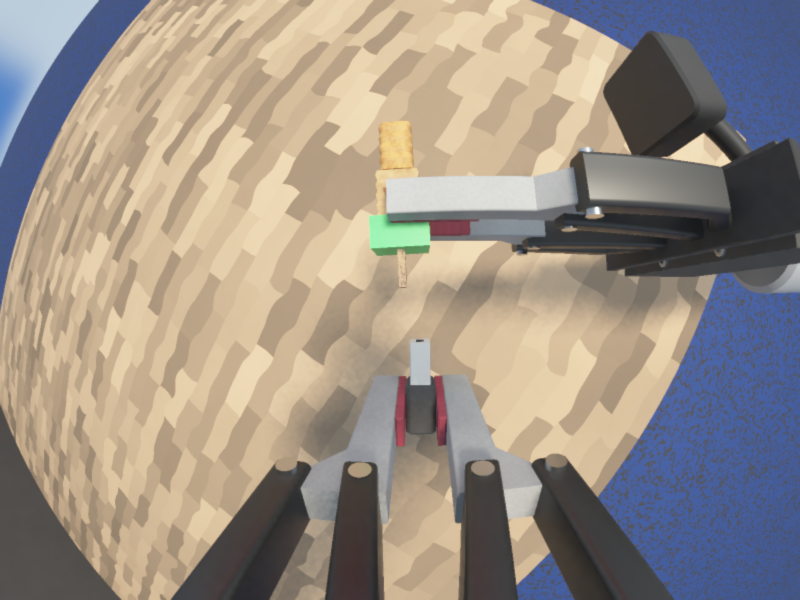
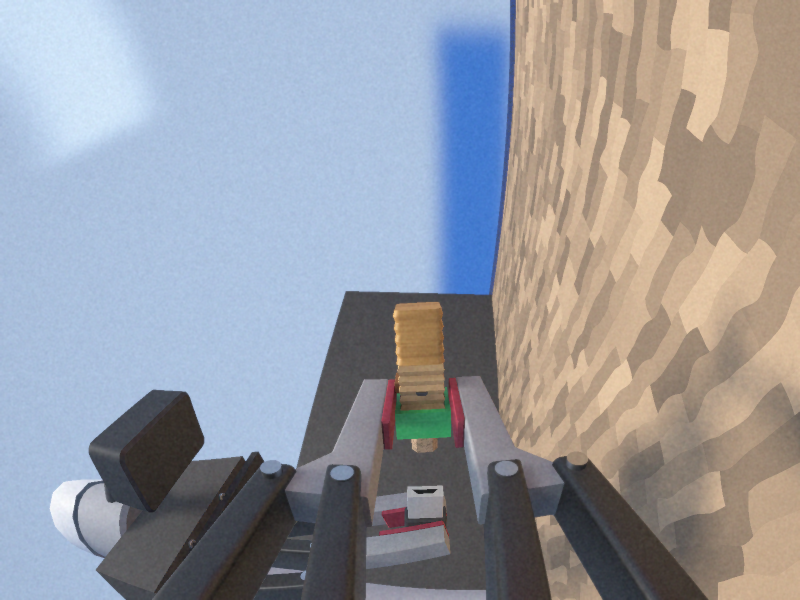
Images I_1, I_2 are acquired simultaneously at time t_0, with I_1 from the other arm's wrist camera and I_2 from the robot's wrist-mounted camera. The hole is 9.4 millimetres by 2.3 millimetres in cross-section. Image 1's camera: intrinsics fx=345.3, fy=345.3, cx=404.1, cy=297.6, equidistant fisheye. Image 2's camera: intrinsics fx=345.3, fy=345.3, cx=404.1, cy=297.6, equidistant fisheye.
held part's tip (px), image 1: (403, 287)
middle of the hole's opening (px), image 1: (419, 340)
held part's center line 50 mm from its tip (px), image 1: (395, 133)
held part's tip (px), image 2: (424, 450)
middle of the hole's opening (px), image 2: (425, 491)
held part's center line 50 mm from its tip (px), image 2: (417, 309)
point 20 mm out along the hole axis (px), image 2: (424, 449)
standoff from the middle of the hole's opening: 15.8 mm
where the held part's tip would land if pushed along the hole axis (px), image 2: (425, 483)
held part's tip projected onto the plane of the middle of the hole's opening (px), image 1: (404, 340)
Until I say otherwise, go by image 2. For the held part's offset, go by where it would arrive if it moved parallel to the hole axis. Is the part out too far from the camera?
Yes
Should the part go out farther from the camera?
No
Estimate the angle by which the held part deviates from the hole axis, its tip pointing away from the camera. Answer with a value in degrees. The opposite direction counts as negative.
-2
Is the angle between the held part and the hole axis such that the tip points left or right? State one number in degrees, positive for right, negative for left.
1
